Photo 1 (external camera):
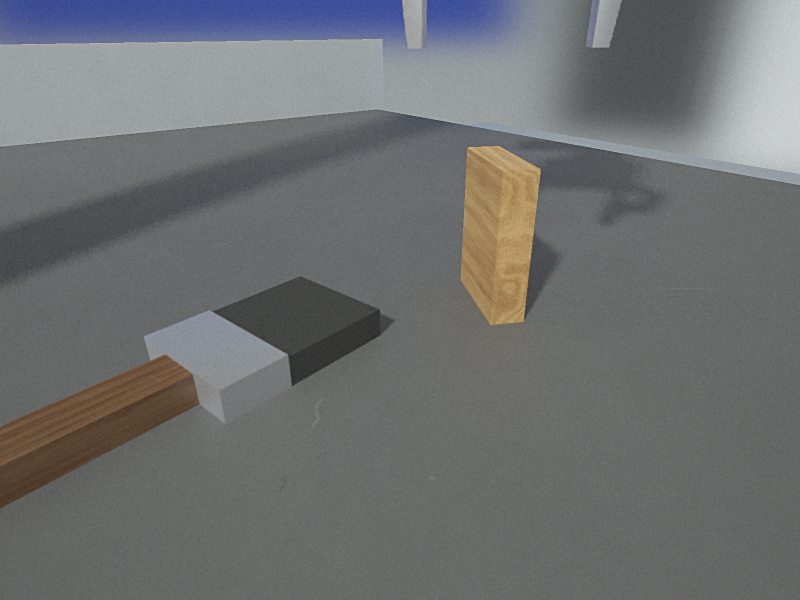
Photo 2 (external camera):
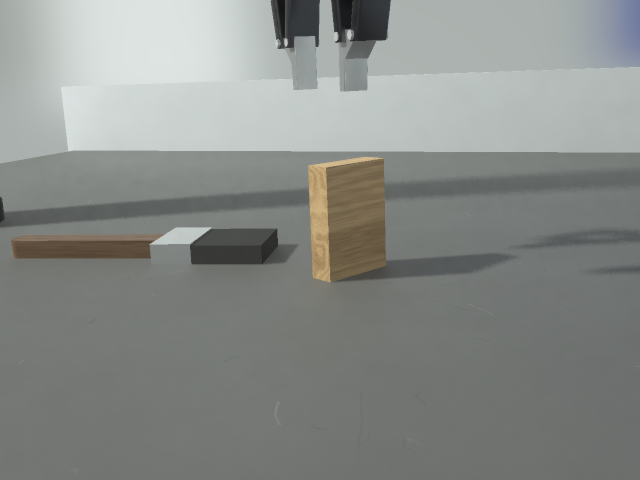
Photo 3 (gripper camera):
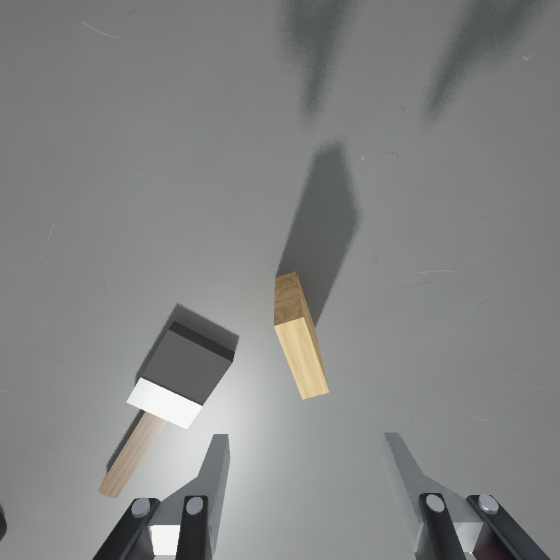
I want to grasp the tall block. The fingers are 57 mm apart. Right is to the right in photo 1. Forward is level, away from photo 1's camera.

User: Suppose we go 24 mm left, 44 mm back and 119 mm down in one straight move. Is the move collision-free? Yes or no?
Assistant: No
